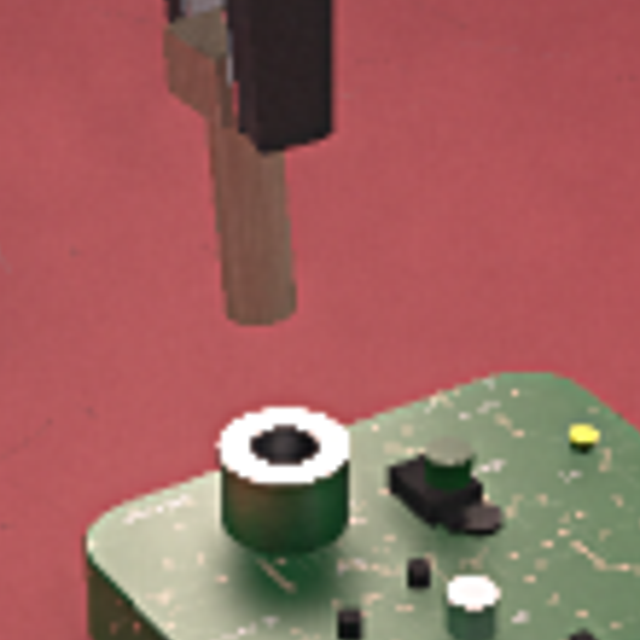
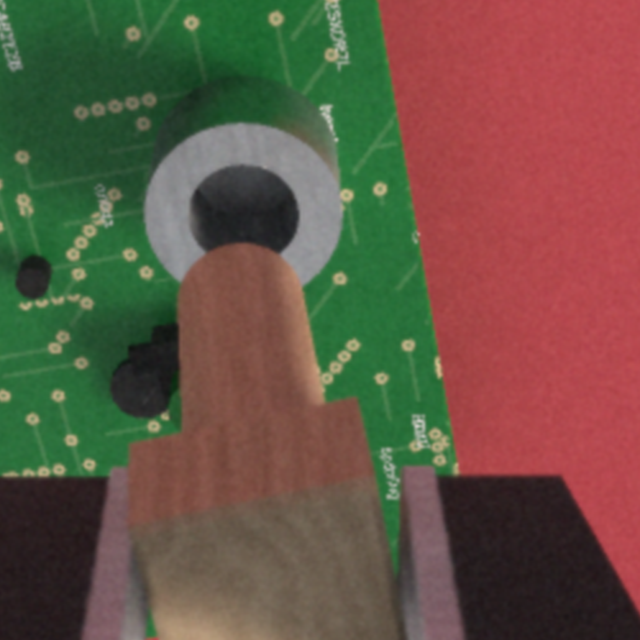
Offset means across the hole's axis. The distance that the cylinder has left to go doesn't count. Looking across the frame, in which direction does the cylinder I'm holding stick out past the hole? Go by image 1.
To the left.
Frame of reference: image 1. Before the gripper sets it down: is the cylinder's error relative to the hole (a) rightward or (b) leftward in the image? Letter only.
b
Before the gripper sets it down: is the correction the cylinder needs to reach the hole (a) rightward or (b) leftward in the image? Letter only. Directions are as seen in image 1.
a
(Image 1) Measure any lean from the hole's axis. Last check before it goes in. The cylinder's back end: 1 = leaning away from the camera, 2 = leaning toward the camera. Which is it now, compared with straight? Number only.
1
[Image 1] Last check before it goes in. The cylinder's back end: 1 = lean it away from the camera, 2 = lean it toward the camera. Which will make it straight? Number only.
2
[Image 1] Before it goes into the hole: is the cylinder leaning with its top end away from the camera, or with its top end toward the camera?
away
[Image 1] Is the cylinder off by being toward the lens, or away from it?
Toward the lens, 1.0 mm.
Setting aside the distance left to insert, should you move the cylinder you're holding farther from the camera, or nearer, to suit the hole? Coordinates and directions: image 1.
Farther
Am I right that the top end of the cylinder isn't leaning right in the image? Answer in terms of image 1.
Yes
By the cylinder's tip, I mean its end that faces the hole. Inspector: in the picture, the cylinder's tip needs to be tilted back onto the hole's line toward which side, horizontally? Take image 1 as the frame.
Left
